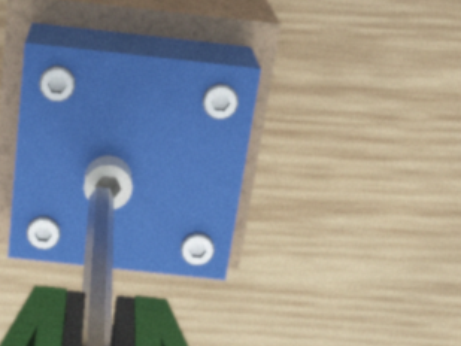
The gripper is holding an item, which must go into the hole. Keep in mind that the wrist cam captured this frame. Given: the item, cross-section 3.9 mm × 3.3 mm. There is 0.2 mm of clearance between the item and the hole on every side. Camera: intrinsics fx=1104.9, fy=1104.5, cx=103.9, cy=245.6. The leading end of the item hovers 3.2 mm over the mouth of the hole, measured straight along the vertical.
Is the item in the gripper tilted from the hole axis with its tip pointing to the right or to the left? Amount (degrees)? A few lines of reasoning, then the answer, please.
Tip at (101, 197)
30 mm back along its center line: (97, 282)
If it were straight, that would be at (97, 282)
The difference has a component of 0.0 px to the right
At about 7.84 px/mm, that's 0.0 / 7.84 = 0.0 mm
Its back end leans asin(0.0 / 30) = 0° that way
Answer: 0°

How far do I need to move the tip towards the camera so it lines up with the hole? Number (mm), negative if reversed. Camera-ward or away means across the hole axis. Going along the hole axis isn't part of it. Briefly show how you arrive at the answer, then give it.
Tip at (101, 197), hole at (108, 187)
Gap along the axis ≈ 3.2 mm
Pushed straight in, it lands at (102, 189)
Its miss has a component of 2.3 px further from the camera
Scale that way ≈ 6.04 px/mm
Offset = 2.3 / 6.04 = 0.4 mm
Answer: 0.4

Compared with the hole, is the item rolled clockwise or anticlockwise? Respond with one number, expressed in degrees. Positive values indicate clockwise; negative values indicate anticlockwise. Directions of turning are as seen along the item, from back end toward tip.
0
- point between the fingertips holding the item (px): (94, 344)
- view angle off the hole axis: 21°
